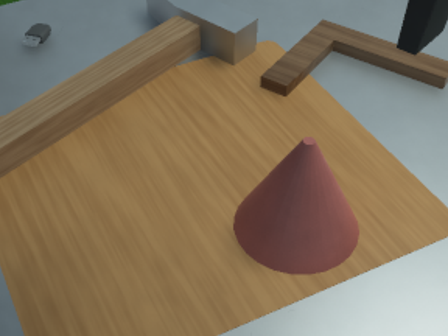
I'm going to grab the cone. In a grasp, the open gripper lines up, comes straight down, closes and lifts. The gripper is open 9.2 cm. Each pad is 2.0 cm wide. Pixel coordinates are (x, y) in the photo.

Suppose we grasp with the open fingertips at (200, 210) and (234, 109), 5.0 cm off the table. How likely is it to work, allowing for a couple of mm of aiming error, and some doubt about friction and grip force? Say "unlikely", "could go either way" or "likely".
unlikely
